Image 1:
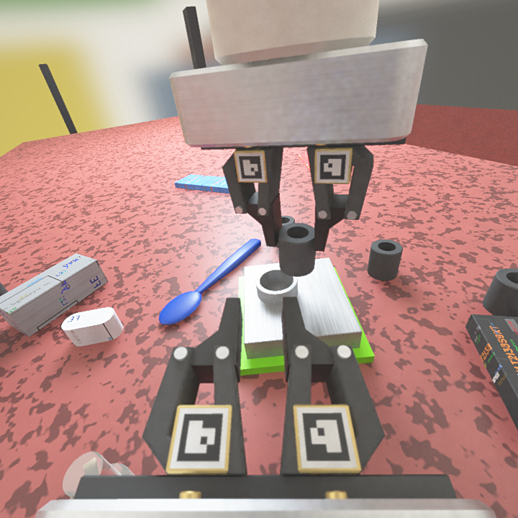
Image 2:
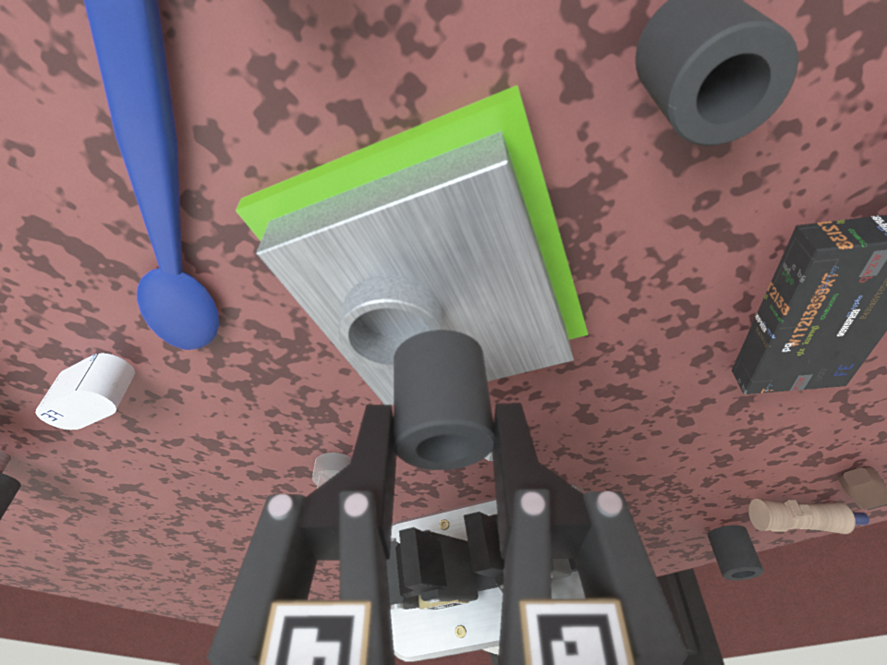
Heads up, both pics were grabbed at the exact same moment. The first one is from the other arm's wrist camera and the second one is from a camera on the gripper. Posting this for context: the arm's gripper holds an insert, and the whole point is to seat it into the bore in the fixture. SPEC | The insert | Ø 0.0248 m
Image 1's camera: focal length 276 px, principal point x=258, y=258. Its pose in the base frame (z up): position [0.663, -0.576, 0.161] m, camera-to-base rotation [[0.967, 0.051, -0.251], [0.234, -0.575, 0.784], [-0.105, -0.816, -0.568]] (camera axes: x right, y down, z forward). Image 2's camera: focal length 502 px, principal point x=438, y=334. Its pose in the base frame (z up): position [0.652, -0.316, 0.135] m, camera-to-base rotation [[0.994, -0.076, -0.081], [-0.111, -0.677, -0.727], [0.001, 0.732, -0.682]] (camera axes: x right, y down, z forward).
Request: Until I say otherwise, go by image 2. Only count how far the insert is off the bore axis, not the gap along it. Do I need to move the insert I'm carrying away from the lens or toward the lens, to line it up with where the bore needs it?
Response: I need to move it away from the lens.

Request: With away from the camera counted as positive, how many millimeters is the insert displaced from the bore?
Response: -5.6 mm

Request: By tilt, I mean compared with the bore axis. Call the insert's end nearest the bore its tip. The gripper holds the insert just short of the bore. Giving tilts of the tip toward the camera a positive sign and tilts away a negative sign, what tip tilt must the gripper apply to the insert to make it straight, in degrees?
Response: -3°

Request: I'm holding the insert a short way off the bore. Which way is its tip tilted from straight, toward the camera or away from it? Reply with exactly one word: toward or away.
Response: toward

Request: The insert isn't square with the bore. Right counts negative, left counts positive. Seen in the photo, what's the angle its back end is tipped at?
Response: -3°

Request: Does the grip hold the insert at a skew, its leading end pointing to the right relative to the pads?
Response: no
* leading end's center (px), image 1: x=296, y=265
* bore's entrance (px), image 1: x=276, y=279
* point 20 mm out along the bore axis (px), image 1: x=274, y=257
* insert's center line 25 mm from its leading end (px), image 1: x=297, y=235
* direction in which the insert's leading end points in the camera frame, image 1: [0.07, 0.78, 0.62]
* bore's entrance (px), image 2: x=390, y=338
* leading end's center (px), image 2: x=438, y=359
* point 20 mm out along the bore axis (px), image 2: x=385, y=392
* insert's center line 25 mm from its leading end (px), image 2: x=444, y=440
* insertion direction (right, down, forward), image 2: [0.00, -0.73, 0.68]
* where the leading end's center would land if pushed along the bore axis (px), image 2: x=438, y=327
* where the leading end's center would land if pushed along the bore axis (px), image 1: x=297, y=278
